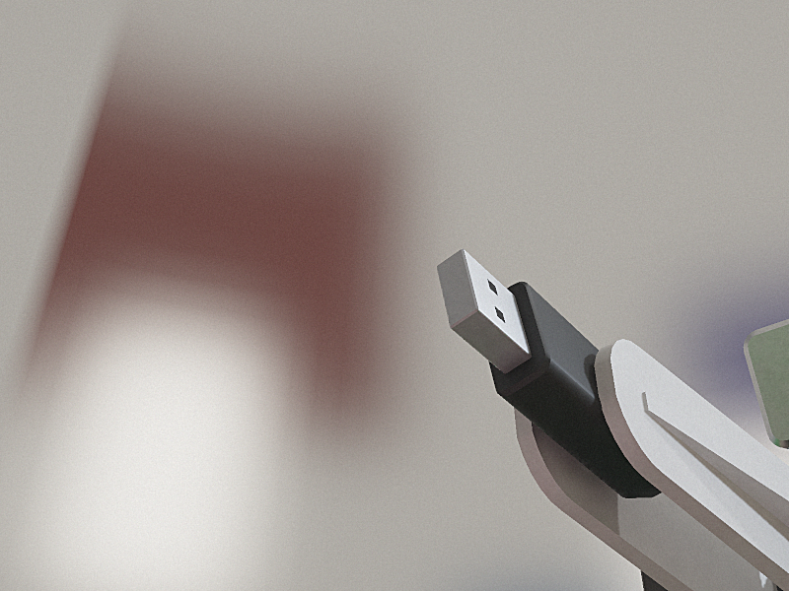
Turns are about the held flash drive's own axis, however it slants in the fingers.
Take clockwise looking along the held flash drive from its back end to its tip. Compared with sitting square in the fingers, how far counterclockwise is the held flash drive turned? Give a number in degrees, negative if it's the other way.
-10
